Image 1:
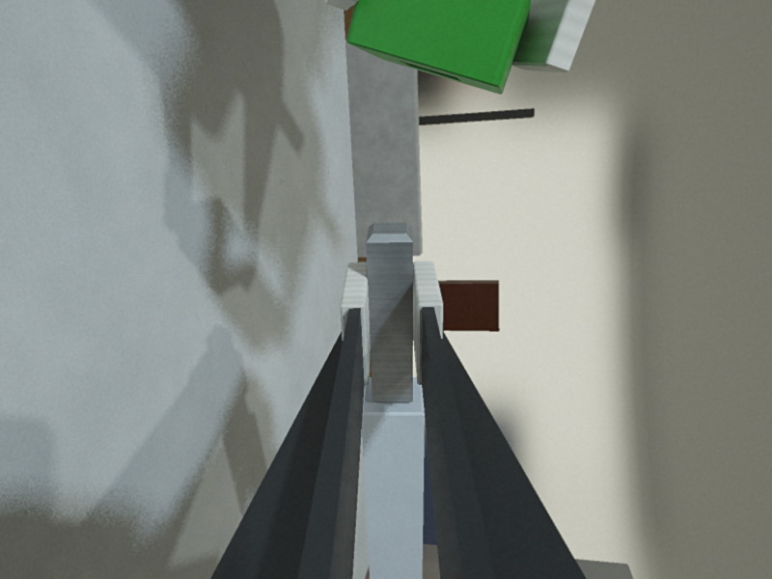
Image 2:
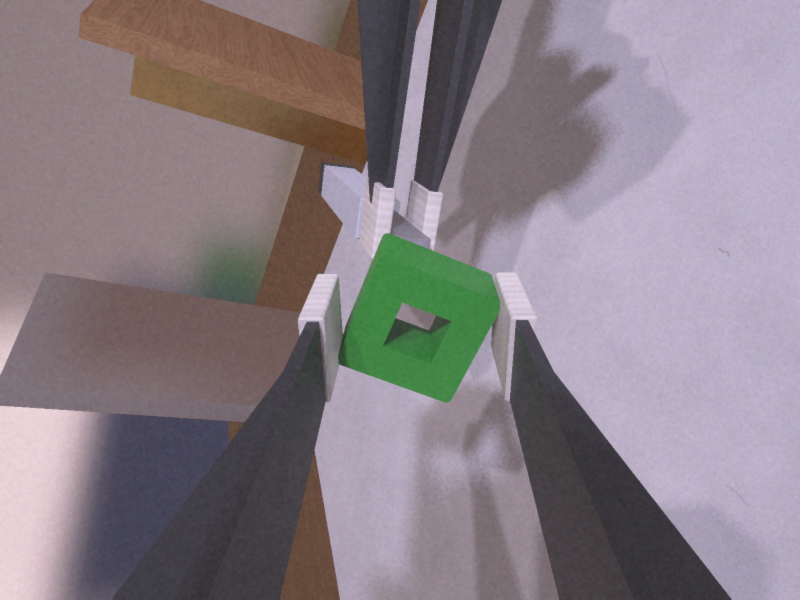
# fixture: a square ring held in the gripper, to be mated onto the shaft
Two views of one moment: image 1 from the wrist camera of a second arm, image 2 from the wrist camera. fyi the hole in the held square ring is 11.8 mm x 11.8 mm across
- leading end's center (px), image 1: (431, 71)
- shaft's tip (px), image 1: (389, 228)
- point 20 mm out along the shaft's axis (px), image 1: (388, 136)
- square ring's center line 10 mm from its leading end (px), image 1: (447, 18)
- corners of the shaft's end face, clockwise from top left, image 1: (374, 222), (406, 222), (406, 233), (372, 234)
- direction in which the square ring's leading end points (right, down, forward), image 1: [-0.27, 0.90, 0.35]
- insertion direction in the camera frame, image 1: [0.02, 0.89, 0.45]
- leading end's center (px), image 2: (416, 303)
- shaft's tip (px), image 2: (414, 255)
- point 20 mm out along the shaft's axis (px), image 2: (436, 276)
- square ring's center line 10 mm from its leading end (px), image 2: (416, 321)
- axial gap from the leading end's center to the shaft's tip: 32 mm
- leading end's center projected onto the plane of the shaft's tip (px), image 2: (384, 264)
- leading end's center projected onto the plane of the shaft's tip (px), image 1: (429, 222)

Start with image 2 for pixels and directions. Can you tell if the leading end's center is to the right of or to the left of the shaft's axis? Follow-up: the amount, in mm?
9 mm left

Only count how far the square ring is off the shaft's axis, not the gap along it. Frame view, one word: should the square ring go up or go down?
up

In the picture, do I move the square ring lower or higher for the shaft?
Move it higher in the picture.

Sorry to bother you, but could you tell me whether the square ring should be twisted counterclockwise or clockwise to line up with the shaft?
Counterclockwise

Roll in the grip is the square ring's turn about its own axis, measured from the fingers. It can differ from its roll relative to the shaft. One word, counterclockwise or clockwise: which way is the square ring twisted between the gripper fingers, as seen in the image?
clockwise

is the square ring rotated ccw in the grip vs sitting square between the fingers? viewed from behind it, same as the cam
no

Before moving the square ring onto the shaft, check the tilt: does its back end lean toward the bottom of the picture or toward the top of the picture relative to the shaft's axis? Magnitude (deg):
2.6° down

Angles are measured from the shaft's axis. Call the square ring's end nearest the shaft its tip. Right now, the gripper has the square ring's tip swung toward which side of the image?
Right

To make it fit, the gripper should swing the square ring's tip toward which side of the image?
Left

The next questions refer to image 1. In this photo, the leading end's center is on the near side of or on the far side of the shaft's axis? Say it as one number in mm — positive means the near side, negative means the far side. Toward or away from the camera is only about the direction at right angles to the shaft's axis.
-4

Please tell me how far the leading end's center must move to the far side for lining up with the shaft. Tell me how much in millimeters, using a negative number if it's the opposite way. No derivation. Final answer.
-4
